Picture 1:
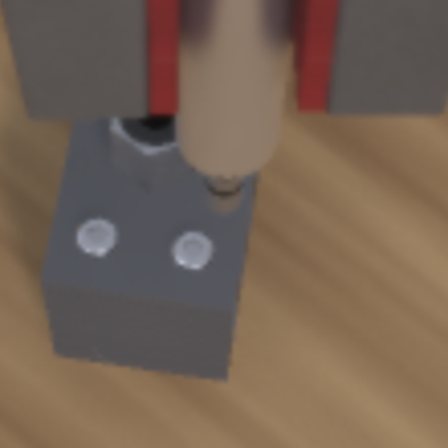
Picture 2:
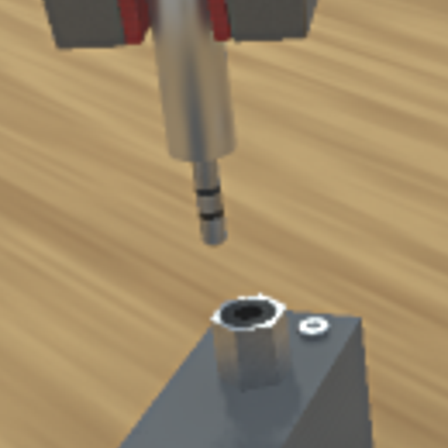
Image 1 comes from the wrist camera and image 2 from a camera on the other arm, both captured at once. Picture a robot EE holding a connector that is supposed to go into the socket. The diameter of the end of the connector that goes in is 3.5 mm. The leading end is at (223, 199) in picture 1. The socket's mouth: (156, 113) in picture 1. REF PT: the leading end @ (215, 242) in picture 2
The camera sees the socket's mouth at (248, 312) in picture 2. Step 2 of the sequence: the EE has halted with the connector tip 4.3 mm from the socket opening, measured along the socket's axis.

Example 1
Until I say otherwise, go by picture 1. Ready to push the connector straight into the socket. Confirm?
No. Move the connector 7 mm left and 12 mm away from the camera. Then guide it straight in.
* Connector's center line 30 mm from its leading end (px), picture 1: (233, 39)
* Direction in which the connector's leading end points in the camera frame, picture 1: [-0.01, 0.39, 0.92]
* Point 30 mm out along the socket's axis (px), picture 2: (221, 98)
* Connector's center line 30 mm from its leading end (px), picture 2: (187, 34)
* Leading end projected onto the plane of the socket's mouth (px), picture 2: (218, 270)
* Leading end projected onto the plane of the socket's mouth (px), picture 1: (221, 218)
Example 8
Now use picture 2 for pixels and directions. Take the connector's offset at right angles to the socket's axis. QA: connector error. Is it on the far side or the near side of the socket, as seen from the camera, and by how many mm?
Far side, 13 mm
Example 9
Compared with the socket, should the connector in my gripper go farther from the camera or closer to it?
It should go closer to the camera.
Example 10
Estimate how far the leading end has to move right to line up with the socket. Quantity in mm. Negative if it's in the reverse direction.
3
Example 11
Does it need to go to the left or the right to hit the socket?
right
